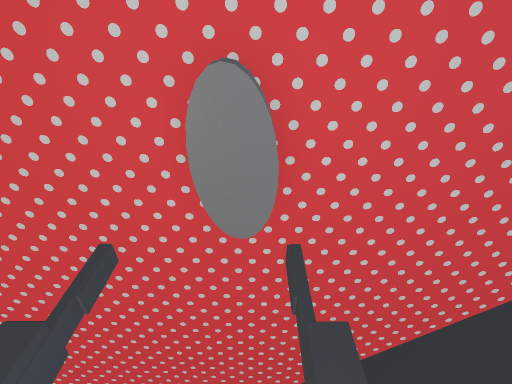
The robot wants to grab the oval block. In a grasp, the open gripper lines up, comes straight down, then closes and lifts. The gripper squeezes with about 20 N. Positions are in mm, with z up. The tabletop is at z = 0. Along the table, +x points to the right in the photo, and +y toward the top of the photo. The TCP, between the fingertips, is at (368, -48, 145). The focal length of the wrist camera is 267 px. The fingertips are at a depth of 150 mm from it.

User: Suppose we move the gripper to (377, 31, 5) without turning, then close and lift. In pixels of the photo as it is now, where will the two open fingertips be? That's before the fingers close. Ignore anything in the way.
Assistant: (173, 62) and (287, 62)

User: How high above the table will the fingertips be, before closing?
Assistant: 5 mm

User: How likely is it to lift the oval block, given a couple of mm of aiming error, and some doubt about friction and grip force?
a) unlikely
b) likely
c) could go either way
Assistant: a

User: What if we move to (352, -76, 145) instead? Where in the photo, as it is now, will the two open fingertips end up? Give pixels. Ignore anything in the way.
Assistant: (102, 283) and (257, 283)

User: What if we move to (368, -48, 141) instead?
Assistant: (119, 246) and (285, 246)
